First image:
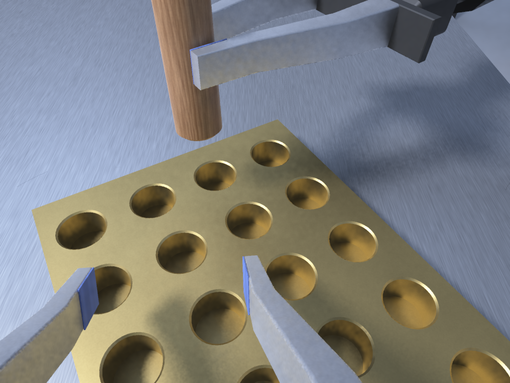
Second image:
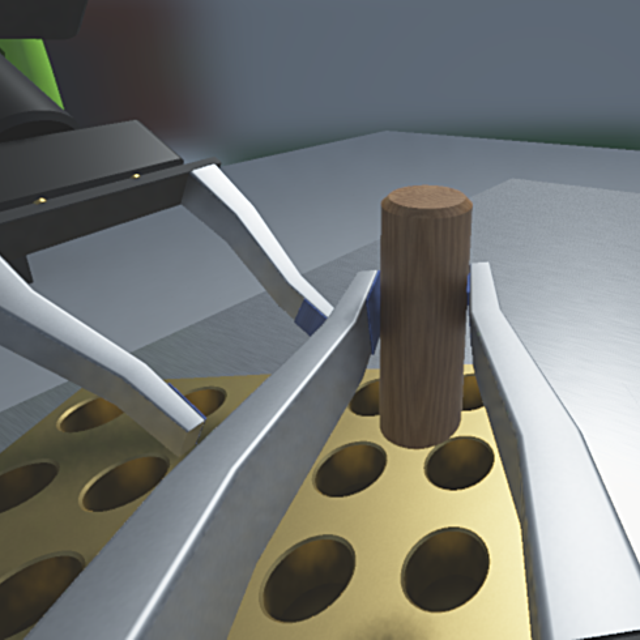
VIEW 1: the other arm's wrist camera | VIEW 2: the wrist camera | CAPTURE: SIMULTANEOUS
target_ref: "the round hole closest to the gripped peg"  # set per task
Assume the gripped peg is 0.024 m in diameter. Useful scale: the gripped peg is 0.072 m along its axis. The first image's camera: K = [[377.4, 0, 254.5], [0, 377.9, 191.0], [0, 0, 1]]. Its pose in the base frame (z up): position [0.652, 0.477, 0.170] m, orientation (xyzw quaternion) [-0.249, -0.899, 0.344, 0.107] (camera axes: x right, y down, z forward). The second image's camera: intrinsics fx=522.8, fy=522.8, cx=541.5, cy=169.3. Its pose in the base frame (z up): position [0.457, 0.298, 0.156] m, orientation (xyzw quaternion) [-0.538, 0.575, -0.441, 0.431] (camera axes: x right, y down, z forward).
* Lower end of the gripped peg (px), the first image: (199, 130)
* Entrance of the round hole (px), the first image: (215, 174)
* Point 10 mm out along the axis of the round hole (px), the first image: (214, 163)
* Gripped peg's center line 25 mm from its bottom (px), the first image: (193, 85)
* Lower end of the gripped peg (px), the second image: (421, 424)
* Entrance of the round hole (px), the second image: (445, 566)
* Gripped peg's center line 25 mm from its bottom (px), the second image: (423, 351)
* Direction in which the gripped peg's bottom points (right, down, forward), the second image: [-0.08, 0.96, 0.25]
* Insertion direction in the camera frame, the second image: [0.02, 0.97, 0.24]
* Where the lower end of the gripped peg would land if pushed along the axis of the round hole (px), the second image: (431, 538)
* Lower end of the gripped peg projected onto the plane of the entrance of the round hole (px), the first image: (205, 186)
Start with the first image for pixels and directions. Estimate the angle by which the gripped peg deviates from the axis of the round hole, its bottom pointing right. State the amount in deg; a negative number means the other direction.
+1
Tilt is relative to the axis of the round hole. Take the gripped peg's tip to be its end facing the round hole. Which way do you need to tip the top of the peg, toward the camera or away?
toward
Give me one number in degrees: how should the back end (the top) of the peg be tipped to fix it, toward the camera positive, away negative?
+6°
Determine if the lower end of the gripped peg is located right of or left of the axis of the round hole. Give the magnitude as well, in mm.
6.5 mm left
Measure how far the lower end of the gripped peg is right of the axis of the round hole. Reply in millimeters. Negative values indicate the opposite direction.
-6.5
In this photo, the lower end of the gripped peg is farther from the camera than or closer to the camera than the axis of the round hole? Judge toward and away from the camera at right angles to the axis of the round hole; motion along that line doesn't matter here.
Closer
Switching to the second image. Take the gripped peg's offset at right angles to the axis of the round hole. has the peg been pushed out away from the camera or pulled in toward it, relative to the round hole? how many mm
pushed out away from the camera, 10.5 mm
